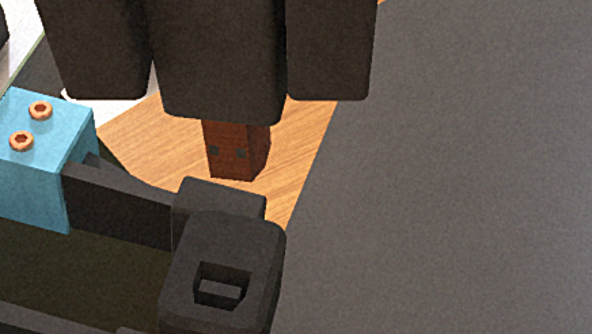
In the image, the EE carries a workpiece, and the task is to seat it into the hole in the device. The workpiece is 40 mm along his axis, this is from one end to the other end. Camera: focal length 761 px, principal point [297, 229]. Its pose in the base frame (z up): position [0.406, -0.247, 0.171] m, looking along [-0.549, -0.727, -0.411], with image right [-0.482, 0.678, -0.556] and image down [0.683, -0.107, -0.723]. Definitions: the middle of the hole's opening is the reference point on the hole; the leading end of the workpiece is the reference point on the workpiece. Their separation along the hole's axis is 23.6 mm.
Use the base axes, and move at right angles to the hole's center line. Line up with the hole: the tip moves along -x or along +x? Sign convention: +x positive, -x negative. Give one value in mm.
6

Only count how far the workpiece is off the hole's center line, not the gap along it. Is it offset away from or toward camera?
Away

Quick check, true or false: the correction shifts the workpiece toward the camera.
True

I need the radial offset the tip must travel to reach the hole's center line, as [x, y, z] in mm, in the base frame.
[5.7, 0.6, -0.6]

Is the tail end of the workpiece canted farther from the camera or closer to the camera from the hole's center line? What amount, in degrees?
2° farther

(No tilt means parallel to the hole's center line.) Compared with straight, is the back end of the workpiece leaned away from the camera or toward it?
Away from the camera

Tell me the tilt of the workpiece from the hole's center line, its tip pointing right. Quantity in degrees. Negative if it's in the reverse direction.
6

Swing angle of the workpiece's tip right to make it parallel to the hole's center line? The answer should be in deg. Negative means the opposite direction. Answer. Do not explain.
-6

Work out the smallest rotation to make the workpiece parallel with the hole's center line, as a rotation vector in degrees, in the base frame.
[-6, -1, 1]

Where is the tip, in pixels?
[237, 161]

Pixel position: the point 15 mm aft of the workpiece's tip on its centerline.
[227, 76]

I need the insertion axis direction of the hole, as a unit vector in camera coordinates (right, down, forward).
[-0.08, 0.59, 0.80]

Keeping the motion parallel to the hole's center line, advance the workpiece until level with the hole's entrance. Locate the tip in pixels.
[234, 258]
